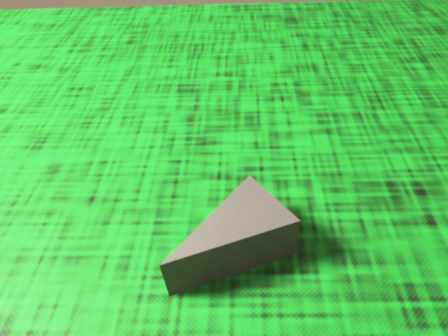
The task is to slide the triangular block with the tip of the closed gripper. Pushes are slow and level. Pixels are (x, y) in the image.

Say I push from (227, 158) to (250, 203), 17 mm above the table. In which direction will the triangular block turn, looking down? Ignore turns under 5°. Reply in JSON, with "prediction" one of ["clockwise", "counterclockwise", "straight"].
{"prediction": "clockwise"}
